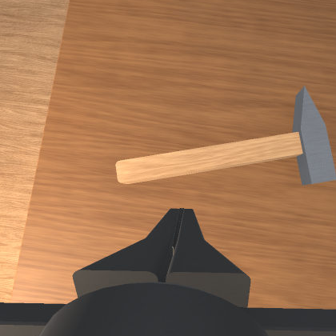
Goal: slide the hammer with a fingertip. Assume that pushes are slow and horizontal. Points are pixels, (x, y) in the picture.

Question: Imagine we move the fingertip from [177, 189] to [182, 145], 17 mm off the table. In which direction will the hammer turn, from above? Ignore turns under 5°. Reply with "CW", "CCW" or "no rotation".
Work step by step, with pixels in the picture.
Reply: In the picture, it goes mostly up.
The center of mass is at [299, 146].
The push's line passes left of the center of mass.
Pushing up, left of the center of mass, turns it clockwise.
Answer: CW
